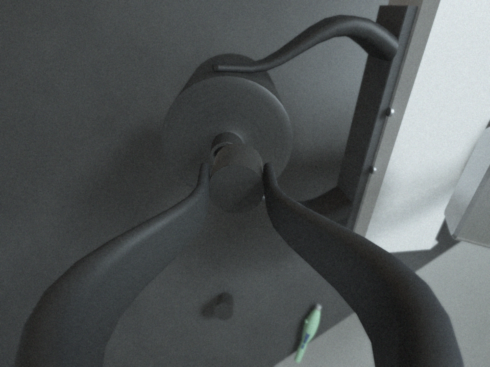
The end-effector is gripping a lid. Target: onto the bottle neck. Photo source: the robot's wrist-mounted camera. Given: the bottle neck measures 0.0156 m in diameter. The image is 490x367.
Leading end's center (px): [238, 165]
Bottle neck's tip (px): [226, 158]
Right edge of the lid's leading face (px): [262, 166]
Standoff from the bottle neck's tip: 12.0 mm
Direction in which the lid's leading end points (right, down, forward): [0.02, -0.48, 0.88]
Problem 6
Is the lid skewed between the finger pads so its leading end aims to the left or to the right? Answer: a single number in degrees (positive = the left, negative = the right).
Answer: -3
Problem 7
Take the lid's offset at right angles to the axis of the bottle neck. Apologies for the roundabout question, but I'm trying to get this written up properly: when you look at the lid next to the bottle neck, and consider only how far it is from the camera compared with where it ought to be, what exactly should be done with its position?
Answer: Move it farther from the camera
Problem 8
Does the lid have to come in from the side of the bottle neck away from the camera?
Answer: No
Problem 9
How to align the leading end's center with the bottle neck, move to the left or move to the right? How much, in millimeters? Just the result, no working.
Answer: Left, 5.2 mm
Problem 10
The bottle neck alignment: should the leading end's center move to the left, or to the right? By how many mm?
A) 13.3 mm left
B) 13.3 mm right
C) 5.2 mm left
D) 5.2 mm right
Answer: C
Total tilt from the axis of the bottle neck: 2°
